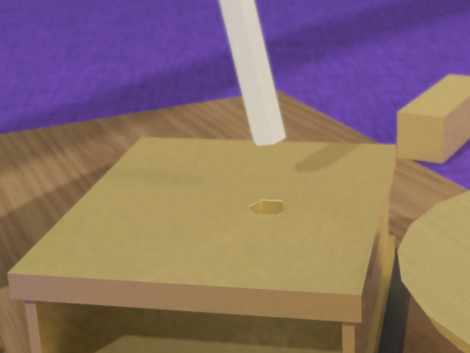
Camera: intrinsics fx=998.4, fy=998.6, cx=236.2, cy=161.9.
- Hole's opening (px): (269, 206)
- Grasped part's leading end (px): (269, 140)
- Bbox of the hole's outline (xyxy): [249, 199, 288, 214]
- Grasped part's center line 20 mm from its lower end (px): (254, 77)
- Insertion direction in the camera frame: [0.04, 0.94, 0.33]
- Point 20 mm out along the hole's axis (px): (266, 140)
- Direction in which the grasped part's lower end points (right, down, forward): [0.23, 0.91, 0.33]
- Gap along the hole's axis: 14.6 mm
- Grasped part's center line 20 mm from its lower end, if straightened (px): (267, 75)
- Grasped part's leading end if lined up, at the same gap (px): (267, 158)

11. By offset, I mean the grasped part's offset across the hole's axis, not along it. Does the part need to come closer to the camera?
Yes.

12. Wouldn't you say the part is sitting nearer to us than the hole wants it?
No

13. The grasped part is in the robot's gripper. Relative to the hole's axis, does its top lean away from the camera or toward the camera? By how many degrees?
Toward, 1°

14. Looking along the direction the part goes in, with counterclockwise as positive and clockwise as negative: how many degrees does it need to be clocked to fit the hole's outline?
6°

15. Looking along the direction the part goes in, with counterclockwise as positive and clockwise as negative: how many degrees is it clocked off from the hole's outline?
-6°

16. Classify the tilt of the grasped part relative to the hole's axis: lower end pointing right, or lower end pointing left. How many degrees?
Right, 11°
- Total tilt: 11°
